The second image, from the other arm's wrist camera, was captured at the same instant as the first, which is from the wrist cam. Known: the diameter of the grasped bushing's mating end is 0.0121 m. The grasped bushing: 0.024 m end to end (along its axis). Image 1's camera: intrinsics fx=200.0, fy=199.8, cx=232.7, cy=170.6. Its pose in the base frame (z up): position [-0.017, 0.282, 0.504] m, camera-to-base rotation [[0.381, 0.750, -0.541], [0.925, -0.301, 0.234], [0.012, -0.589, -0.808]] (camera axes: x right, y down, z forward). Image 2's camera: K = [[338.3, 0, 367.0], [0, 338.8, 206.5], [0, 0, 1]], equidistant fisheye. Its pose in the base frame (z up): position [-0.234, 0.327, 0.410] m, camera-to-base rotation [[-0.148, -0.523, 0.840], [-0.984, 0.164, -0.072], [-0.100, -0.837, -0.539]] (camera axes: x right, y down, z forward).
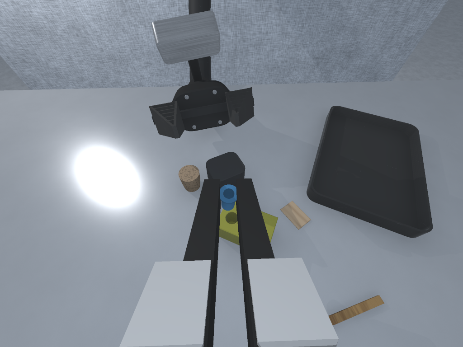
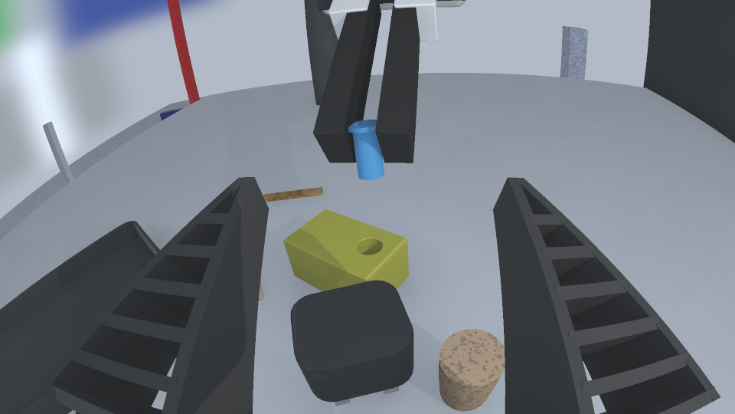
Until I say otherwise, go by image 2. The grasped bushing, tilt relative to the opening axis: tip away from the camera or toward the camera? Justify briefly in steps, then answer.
Tip at (371,175)
20 mm back along its center line: (366,133)
If it were straight, that would be at (366,134)
The difference has a component of 1.8 px away from the camera
At about 0.79 px/mm, that's 1.8 / 0.79 = 2.3 mm
Its top leans asin(2.3 / 20) = 7° that way, so its tip points toward the camera
Answer: Toward

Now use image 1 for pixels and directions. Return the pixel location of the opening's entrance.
(231,217)

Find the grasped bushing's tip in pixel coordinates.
(227,204)

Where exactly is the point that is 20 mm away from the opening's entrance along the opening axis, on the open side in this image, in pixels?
(232,209)

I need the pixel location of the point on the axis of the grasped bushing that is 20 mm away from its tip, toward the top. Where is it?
(228,195)

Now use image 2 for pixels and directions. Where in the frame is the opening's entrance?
(369,245)

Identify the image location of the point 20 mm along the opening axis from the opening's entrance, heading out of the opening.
(365,214)

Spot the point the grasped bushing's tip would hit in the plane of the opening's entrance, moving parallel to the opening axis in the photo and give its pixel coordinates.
(378,242)

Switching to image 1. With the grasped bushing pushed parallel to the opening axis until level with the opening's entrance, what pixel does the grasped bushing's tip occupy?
(228,221)

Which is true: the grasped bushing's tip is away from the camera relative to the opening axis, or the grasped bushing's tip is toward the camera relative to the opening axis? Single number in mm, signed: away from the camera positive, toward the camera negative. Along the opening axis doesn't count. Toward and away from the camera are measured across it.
-3.6

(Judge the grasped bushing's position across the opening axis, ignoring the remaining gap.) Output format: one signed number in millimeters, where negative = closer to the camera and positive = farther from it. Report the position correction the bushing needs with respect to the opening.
3.6
